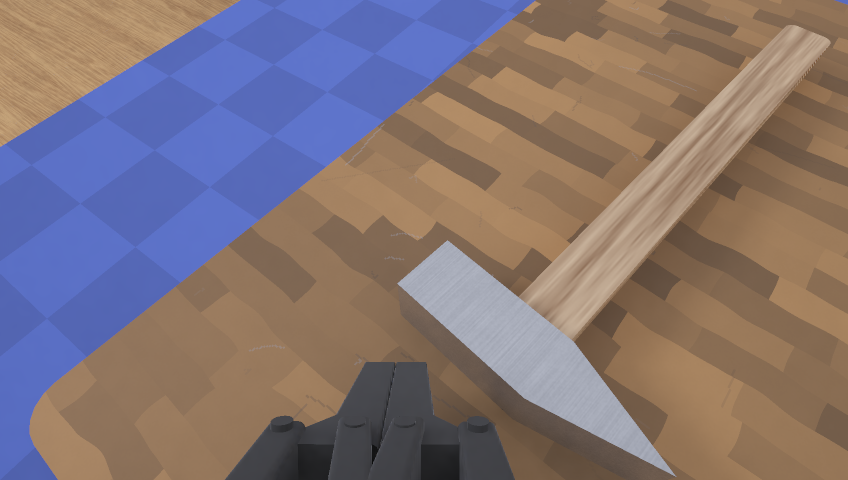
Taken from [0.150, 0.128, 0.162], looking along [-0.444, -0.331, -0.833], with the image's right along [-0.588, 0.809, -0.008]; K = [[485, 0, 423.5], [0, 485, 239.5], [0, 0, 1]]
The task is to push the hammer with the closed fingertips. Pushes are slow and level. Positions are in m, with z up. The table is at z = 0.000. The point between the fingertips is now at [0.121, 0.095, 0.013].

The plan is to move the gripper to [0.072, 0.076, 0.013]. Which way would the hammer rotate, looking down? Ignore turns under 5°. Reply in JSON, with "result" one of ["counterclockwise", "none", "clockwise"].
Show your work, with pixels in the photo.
The push goes from [395, 391] to [436, 251].
In the photo, it goes mostly up.
The center of mass is at [536, 317].
The push's line passes left of the center of mass.
Pushing up, left of the center of mass, turns it clockwise.
Answer: {"result": "clockwise"}

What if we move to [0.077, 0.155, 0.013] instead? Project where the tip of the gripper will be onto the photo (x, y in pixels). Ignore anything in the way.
[639, 392]

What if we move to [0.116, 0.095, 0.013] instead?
[404, 380]
